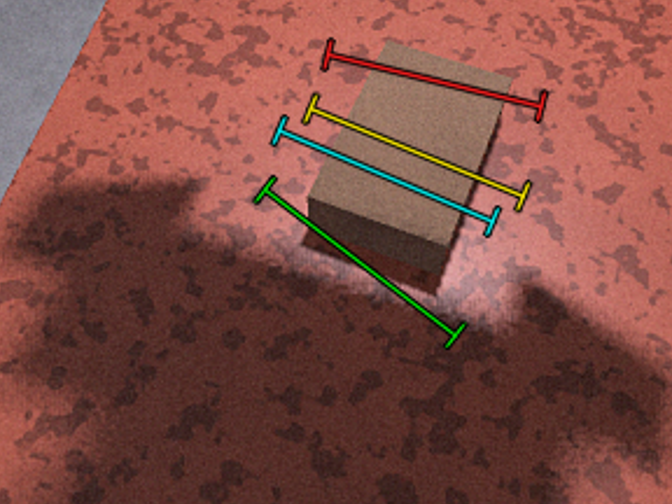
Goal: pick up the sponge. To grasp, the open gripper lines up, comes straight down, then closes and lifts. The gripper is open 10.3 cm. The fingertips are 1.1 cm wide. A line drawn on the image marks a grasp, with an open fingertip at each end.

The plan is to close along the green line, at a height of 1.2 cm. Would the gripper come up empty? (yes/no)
yes
